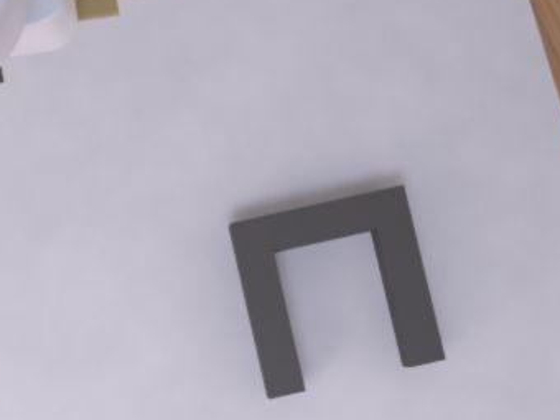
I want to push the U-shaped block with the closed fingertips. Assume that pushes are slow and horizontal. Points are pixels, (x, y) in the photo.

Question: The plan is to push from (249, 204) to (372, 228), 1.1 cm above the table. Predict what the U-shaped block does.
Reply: It slides, and turns clockwise by about 10° (seen from above).

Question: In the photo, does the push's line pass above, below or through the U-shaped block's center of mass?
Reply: Above it

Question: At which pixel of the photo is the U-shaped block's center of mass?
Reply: (331, 276)

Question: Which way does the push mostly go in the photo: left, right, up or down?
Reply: right
